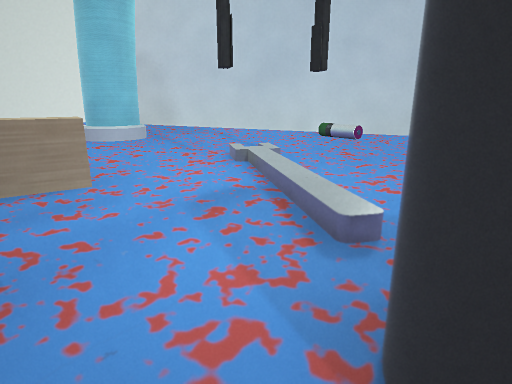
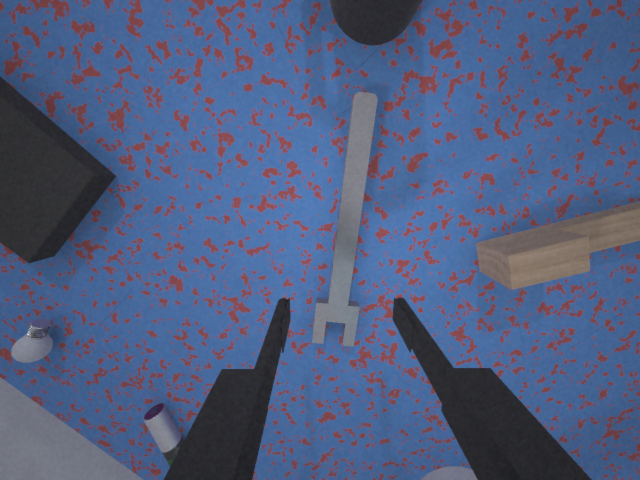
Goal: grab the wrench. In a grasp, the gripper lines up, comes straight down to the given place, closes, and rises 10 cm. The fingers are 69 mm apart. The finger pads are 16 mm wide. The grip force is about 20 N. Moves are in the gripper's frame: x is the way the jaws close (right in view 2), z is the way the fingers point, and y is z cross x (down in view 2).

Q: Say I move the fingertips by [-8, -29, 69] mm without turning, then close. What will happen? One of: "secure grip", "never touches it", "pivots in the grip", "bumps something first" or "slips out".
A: secure grip

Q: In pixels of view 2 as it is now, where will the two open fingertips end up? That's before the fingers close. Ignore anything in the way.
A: [288, 243] and [364, 242]
